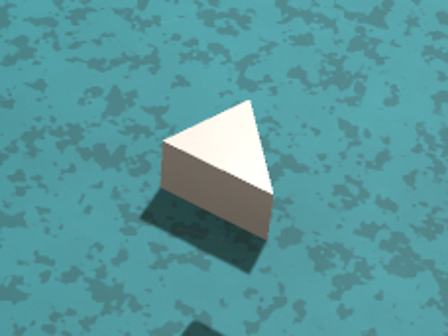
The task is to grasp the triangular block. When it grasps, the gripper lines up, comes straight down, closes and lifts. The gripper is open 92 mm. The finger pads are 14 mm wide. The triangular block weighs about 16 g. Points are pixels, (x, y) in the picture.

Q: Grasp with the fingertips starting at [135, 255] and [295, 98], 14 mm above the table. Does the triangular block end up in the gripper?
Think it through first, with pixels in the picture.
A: Way in: clear.
The fingers overlap it by 11 mm from their tips.
Width at the pads: 28 mm
Once gripped, the pads press on it about 25° from head-on.
Weight: about 16 g
Center of mass: [226, 167], 3 mm horizontally from the middle of where it's gripped
The pads can hold that.
Answer: Yes
